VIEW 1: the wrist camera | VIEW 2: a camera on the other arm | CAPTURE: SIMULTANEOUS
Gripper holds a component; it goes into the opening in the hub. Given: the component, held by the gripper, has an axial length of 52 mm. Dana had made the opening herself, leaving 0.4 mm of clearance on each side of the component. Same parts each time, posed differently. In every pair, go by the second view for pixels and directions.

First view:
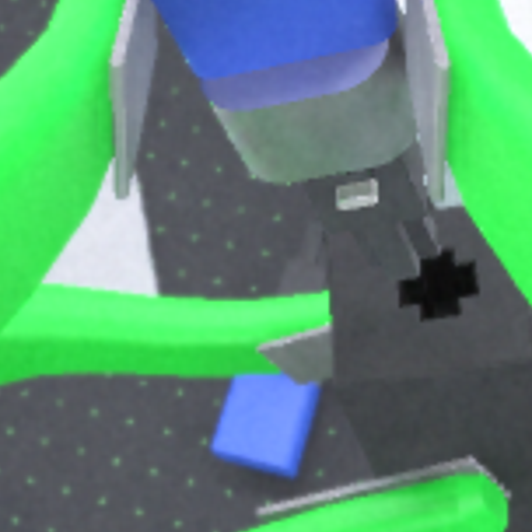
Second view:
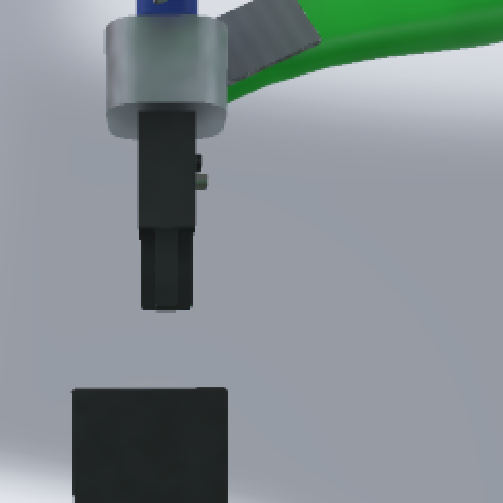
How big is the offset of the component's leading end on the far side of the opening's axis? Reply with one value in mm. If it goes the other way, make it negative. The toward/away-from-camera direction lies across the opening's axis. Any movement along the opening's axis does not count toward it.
-1.3
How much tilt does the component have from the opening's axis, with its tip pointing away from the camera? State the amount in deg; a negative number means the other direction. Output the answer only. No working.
4
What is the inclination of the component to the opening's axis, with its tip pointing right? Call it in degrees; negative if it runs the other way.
0
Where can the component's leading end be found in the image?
[166, 309]

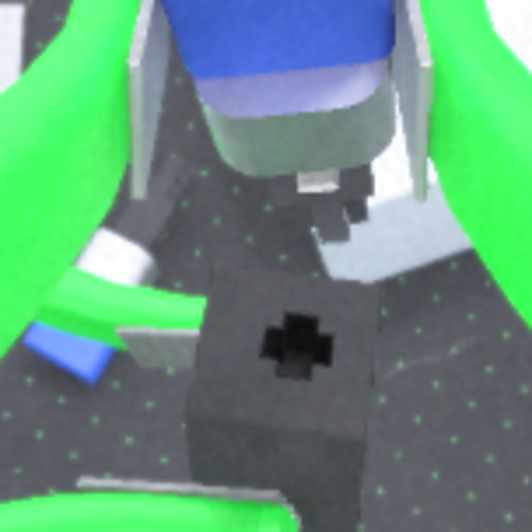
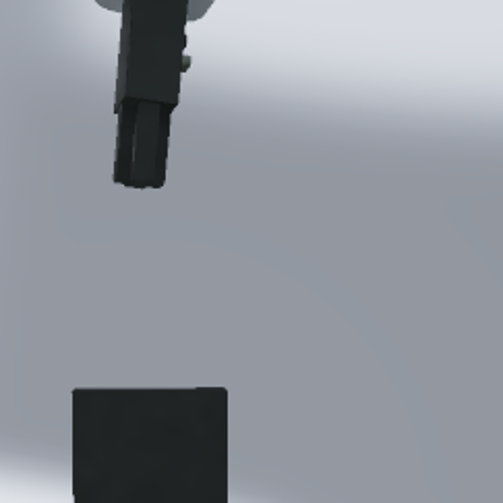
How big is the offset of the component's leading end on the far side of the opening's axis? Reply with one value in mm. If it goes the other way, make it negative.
3.4
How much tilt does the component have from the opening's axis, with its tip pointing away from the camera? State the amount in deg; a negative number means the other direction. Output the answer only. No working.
7
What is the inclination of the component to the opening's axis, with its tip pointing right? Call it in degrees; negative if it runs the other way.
-6
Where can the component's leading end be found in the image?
[138, 184]

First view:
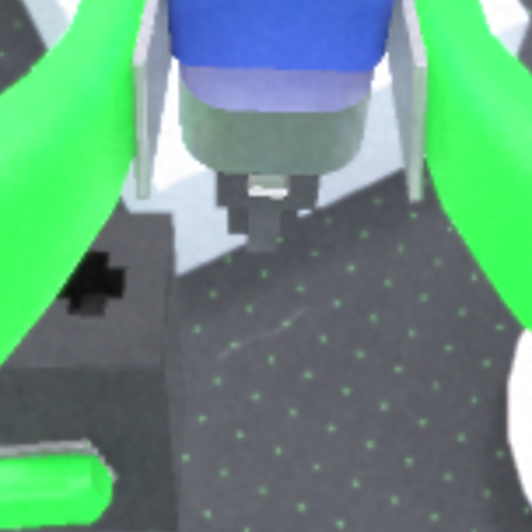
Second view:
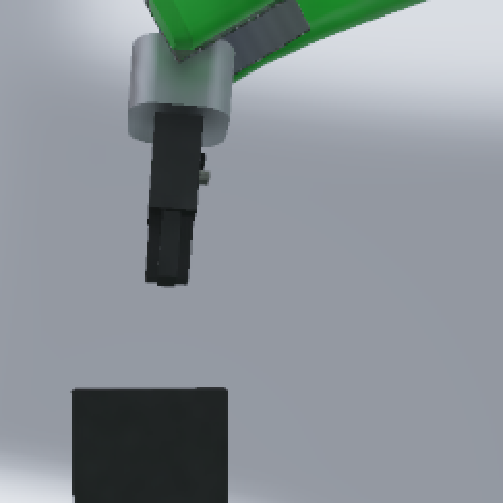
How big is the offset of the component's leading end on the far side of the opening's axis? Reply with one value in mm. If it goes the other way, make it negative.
18.8
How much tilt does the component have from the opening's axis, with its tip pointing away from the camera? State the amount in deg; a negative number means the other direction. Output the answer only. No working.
-2
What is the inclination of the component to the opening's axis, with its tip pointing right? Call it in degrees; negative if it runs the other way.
-4
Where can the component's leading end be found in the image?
[166, 281]

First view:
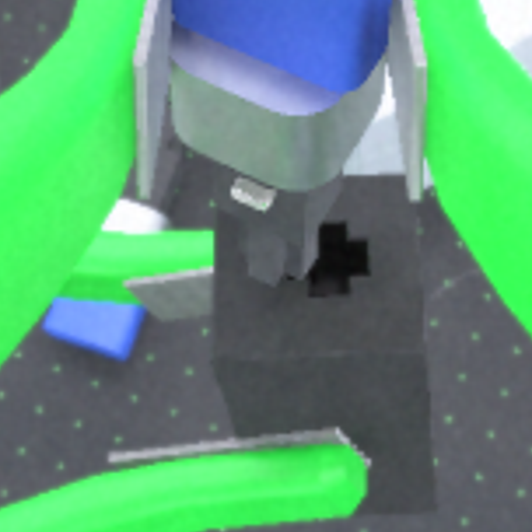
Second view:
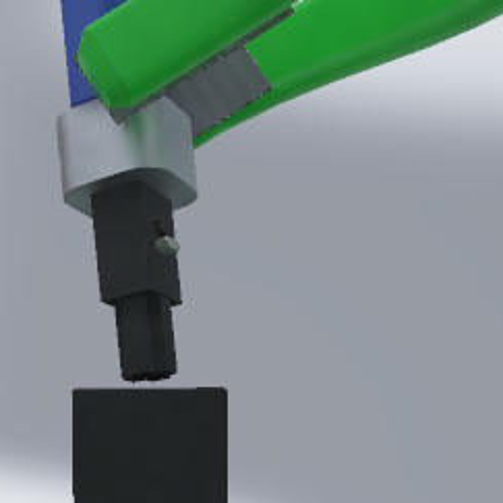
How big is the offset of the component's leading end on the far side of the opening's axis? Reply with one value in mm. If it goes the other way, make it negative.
-4.6
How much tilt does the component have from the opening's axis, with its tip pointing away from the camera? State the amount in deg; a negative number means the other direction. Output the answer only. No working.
-6
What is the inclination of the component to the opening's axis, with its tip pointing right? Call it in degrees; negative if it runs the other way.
5
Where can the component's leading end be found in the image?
[149, 376]
